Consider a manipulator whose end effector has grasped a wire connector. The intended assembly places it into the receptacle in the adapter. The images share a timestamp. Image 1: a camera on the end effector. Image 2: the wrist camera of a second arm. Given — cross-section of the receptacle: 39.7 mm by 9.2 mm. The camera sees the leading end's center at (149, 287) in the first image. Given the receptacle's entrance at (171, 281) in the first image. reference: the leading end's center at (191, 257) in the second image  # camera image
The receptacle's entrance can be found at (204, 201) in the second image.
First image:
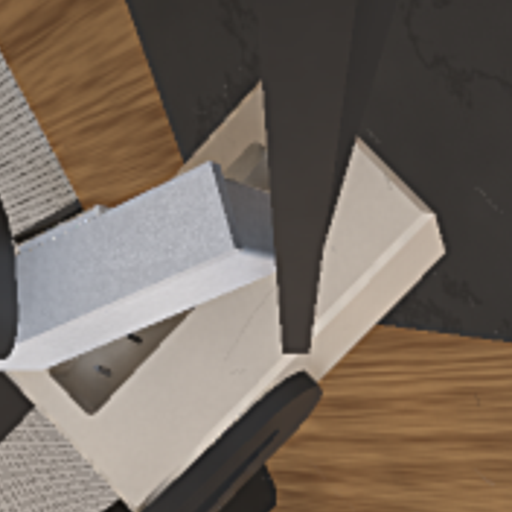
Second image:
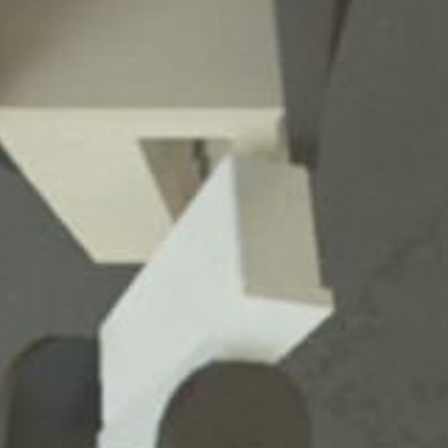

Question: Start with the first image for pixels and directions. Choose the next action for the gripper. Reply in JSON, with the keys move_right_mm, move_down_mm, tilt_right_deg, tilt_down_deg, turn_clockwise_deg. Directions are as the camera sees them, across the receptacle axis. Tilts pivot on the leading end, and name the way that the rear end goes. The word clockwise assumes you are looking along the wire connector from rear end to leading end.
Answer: {"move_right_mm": 0.6, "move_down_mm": -2.1, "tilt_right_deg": 15, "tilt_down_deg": -6, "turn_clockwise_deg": -29}

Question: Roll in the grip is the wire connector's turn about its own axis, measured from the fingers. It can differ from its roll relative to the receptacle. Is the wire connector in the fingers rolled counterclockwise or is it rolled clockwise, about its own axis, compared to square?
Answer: counterclockwise
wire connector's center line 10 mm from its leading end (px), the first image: (100, 280)
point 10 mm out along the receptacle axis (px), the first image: (145, 263)
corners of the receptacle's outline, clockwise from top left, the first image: (255, 138), (306, 189), (90, 419), (44, 368)
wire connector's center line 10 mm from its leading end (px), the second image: (197, 340)
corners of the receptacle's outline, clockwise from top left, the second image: (134, 136), (233, 136), (254, 247), (183, 247)
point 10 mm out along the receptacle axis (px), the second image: (203, 289)
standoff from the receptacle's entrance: 7 mm
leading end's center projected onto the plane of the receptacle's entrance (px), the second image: (192, 196)
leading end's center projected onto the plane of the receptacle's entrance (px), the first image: (167, 298)

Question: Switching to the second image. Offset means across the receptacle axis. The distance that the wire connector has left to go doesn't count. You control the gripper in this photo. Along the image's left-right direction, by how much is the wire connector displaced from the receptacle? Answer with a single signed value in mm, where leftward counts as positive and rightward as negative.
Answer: +1 mm
